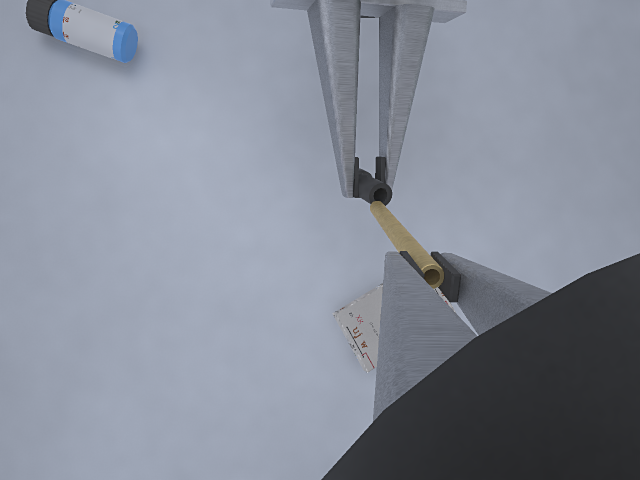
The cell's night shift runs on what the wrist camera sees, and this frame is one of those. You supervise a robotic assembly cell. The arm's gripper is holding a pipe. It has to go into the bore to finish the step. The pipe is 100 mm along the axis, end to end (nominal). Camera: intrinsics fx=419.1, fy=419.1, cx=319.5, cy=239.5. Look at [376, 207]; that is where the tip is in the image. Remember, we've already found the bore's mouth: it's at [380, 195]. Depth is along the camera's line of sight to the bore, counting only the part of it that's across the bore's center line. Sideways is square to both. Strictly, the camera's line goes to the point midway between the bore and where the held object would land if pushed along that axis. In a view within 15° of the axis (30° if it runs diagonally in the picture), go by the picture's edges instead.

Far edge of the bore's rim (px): [386, 198]
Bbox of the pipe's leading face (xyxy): [369, 200, 384, 214]
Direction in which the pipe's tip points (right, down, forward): [-0.02, -0.26, 0.97]
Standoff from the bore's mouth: 2 mm
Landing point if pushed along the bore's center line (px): [375, 207]

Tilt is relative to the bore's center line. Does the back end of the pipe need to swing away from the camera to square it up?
Yes

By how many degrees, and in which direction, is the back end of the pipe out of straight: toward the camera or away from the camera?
16°, toward the camera
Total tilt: 17°
